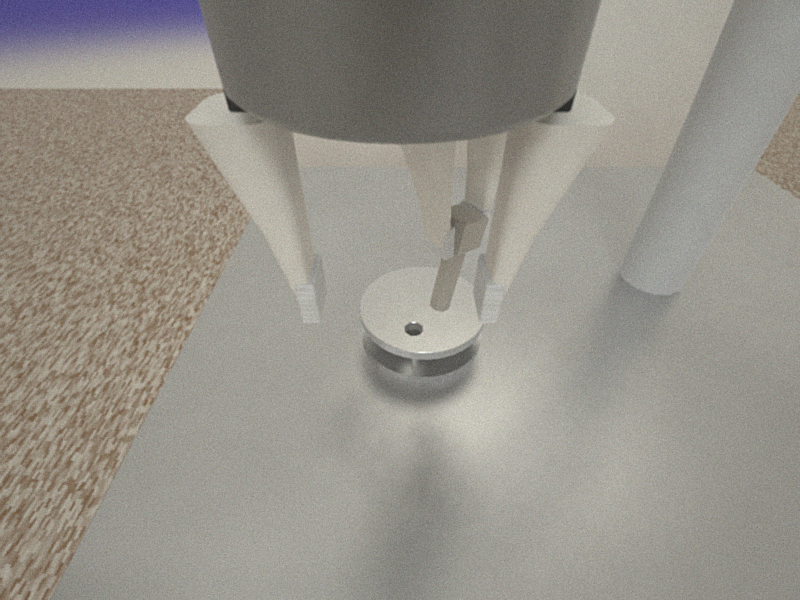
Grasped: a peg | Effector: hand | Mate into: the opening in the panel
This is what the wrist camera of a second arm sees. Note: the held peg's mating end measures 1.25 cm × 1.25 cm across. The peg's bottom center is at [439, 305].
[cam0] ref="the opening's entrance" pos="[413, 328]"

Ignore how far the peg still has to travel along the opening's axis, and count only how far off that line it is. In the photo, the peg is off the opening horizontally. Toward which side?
The right side
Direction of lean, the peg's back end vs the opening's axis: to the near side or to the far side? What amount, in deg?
Far side, 2 degrees
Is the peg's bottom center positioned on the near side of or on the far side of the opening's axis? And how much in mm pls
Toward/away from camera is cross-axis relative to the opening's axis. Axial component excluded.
Near side, 13.1 mm
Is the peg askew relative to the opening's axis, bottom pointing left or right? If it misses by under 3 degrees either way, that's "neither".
Left
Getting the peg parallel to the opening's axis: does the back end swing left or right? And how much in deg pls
Left, 8 degrees
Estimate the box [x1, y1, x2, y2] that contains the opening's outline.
[404, 322, 422, 335]
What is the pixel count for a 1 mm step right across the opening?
1.3
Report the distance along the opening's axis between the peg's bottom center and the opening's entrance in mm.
37.6 mm
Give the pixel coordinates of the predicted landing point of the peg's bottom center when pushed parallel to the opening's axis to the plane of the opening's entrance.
[435, 343]
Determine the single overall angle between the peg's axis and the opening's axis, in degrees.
8 degrees
